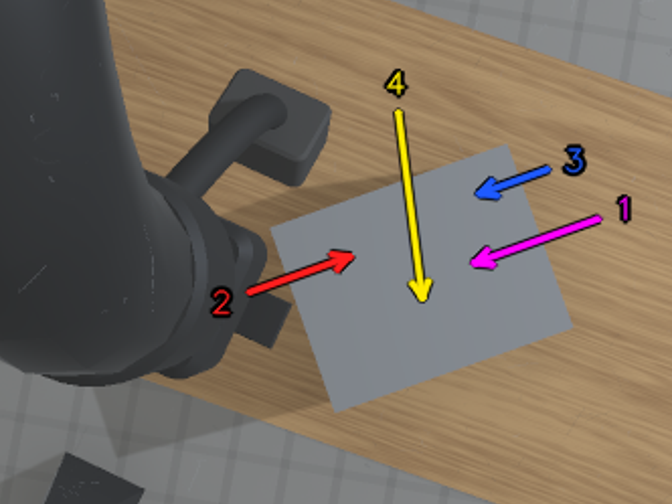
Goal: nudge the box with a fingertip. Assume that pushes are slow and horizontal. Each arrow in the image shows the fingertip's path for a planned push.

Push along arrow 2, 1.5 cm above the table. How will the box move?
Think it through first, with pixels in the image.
The push goes from (249, 292) to (349, 256).
In the image, it goes mostly right.
The center of mass is at (421, 278).
The push's line passes above the center of mass.
Pushing right, above the center of mass, turns it clockwise.
Answer: It slides, and turns clockwise by about 10° (seen from above).
